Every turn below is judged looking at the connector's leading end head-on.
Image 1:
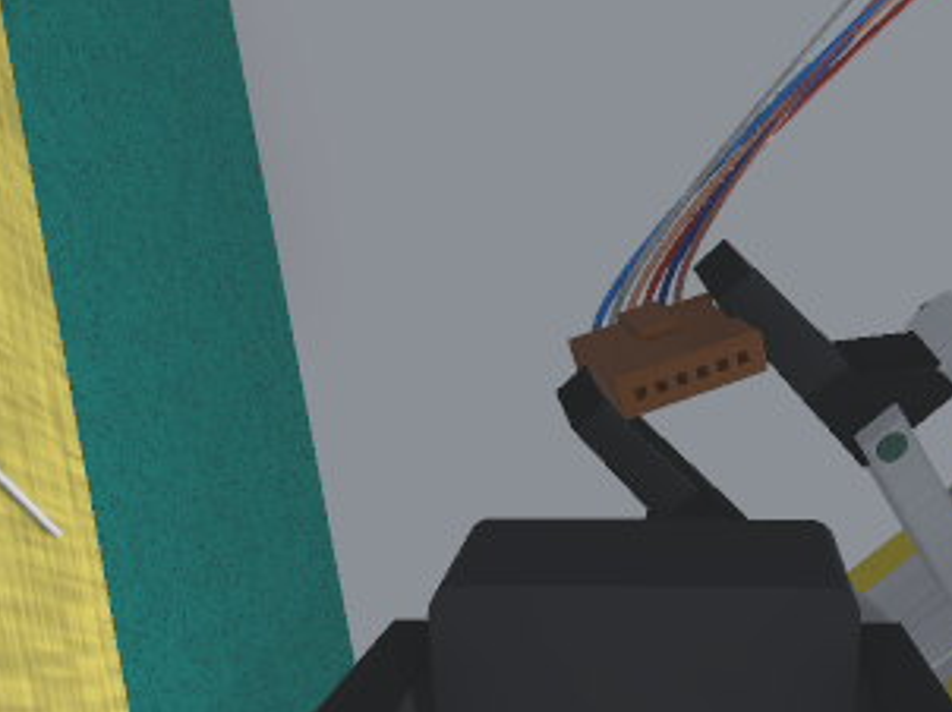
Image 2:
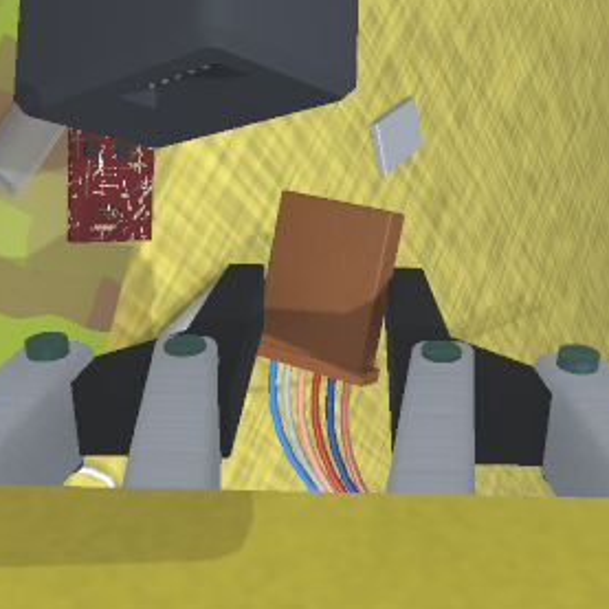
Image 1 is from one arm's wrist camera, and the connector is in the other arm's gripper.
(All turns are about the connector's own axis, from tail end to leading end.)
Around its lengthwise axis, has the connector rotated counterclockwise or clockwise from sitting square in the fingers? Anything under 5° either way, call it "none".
Clockwise
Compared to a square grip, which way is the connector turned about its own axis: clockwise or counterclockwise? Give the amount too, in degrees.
26° clockwise
